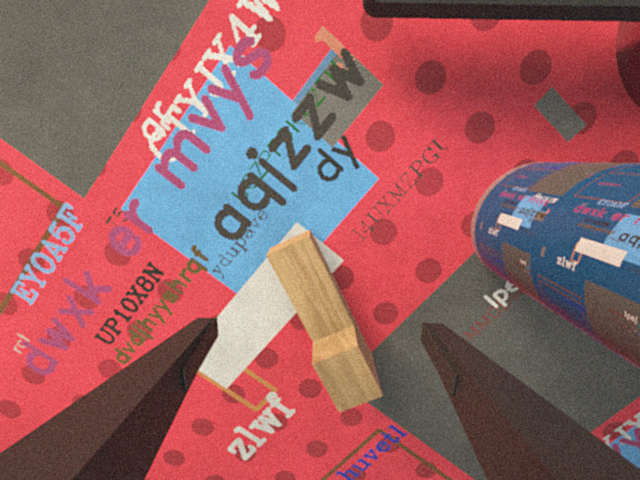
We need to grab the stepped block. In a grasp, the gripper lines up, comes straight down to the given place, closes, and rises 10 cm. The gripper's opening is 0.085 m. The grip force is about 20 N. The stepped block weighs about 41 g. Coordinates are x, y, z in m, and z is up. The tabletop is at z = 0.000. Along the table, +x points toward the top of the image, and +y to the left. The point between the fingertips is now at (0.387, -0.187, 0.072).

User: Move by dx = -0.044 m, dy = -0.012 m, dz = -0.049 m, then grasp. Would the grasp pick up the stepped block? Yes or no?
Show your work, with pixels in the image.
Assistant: Open fingertips: (270, 346) and (409, 350)
Their height above the table: 0.023 m
Way in: clear.
The fingers overlap it by 0.015 m from their tips.
Width at the pads: 0.033 m
Once gripped, the pads press on it about 15° from head-on.
Weight: about 41 g
Center of mass: (331, 328), 0.010 m horizontally from the middle of where it's gripped
The pads can hold that.
Answer: Yes

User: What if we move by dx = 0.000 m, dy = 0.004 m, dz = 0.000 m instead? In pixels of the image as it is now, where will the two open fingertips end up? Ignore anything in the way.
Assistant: (208, 326) and (411, 331)

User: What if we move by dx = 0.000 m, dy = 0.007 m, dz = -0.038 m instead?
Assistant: (229, 288) and (386, 292)

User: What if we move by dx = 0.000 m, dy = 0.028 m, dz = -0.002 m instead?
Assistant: (153, 323) and (352, 327)

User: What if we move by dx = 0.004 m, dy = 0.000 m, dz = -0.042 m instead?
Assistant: (243, 278) and (397, 282)
